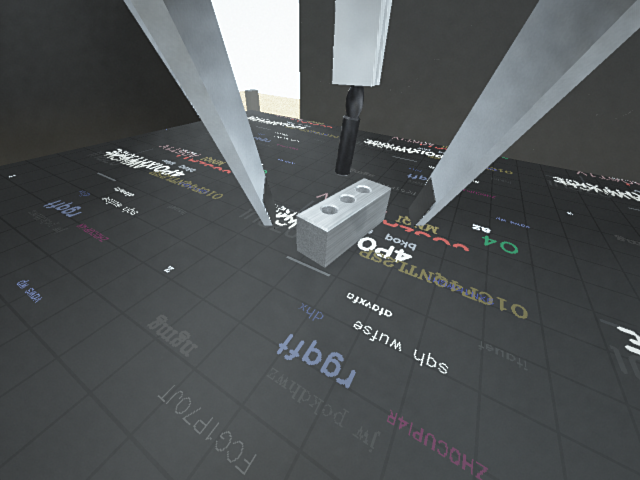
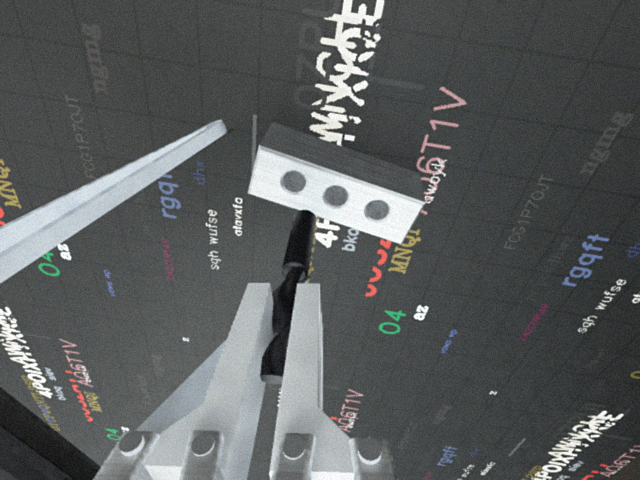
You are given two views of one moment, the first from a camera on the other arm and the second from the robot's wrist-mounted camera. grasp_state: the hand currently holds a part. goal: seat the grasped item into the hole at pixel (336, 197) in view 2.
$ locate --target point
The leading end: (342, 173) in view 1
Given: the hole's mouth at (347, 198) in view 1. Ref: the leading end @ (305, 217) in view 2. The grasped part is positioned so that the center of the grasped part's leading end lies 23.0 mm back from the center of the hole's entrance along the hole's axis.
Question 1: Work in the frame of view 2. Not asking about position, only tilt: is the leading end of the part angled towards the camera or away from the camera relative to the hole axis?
towards
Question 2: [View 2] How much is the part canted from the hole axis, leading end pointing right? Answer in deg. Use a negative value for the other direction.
-2
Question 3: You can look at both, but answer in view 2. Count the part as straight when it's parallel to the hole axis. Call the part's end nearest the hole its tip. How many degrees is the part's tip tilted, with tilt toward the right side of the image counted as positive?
-2°
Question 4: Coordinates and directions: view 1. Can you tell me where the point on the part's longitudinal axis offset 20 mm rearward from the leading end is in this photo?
(347, 141)
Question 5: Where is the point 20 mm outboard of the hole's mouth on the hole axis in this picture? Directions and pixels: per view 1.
(350, 172)
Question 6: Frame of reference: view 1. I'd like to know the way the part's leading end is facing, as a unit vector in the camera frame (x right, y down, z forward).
[-0.11, 0.78, 0.62]
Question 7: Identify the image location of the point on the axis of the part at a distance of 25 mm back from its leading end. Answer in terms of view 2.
(297, 257)
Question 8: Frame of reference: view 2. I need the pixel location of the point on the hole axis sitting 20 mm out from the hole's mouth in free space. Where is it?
(332, 220)
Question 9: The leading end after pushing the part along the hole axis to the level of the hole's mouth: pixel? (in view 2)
(312, 191)
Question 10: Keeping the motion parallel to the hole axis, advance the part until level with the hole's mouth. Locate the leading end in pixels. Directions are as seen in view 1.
(339, 204)
